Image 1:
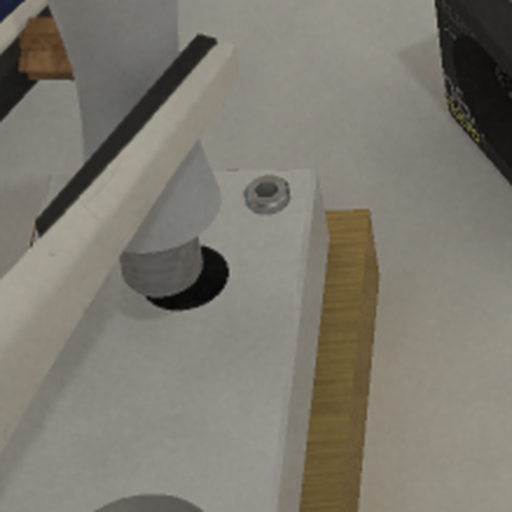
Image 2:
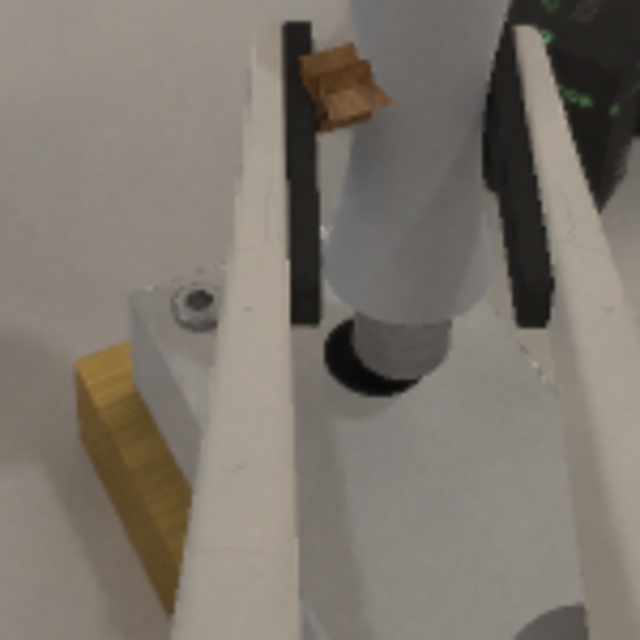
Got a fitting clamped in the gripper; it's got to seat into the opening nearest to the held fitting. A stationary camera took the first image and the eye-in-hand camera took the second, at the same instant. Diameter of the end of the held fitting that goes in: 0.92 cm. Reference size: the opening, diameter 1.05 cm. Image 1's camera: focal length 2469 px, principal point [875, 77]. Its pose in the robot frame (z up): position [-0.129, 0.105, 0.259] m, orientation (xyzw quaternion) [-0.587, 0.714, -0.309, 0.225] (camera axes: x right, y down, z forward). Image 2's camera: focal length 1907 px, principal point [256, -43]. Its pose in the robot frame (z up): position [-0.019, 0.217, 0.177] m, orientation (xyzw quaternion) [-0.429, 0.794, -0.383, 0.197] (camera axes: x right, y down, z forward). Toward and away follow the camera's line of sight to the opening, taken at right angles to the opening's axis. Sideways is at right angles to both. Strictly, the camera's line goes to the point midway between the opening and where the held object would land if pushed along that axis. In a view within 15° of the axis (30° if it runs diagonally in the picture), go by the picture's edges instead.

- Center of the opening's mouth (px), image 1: [184, 277]
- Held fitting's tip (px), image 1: [162, 269]
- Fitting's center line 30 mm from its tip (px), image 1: [128, 76]
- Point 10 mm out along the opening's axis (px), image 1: [171, 222]
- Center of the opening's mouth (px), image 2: [375, 354]
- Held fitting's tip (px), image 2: [400, 345]
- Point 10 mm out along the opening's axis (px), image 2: [381, 287]
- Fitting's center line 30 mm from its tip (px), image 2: [420, 99]
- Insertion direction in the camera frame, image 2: [-0.01, 0.78, 0.63]
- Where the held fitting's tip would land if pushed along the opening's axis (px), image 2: [395, 396]
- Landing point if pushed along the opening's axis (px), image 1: [173, 311]

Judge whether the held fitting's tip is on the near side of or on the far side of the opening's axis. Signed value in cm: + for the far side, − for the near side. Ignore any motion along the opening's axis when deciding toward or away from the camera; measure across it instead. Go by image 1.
-0.49

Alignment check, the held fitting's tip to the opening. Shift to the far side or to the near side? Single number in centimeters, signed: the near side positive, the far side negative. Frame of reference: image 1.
-0.49

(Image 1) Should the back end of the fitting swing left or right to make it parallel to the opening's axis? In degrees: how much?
Left, 3°

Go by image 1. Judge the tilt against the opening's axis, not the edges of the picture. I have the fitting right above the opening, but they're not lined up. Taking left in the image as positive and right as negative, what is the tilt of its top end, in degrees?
-3°

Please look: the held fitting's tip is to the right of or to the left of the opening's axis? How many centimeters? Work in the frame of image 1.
Left, 0.22 cm

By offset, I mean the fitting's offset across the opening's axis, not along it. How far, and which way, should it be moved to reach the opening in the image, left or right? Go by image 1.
2.2 mm right

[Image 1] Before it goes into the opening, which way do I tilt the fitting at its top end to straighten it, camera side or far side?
Camera side

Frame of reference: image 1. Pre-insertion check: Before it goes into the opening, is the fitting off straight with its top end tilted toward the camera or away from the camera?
Its top end is tilted 3° away from the camera.

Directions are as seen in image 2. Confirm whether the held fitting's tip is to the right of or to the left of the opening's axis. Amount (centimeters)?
Right, 0.23 cm

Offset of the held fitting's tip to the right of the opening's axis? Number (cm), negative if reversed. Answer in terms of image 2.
0.23

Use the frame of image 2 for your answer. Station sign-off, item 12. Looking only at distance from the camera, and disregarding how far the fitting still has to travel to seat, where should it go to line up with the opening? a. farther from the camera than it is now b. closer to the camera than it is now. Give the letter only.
a
